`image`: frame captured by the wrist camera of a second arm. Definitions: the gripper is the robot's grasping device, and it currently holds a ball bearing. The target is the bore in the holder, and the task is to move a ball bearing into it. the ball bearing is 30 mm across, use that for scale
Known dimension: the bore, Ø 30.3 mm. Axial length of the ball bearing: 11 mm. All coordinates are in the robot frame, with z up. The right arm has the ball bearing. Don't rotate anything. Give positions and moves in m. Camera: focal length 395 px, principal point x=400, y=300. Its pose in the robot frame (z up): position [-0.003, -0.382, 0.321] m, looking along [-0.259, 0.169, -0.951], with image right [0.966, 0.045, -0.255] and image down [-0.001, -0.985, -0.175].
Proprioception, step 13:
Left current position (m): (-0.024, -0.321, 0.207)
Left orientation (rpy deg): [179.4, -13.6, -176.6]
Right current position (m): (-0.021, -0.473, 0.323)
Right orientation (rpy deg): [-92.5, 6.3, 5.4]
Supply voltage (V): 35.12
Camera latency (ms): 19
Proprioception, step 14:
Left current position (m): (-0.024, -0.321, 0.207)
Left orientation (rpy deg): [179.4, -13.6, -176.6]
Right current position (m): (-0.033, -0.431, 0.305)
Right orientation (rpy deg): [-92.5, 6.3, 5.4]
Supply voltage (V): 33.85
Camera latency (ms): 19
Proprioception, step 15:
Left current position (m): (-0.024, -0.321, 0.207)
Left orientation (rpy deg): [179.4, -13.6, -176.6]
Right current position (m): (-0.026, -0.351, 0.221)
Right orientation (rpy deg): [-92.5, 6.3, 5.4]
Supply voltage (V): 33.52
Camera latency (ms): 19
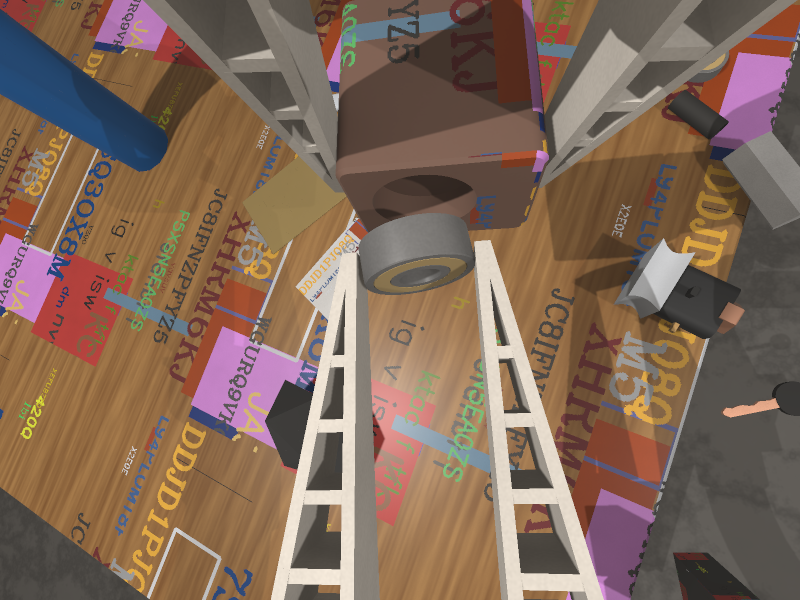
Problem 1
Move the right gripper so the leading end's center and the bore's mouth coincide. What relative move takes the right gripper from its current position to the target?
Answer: (0.002, 0.013, -0.006)
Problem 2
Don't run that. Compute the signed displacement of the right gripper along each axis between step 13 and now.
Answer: (-0.005, 0.122, -0.102)
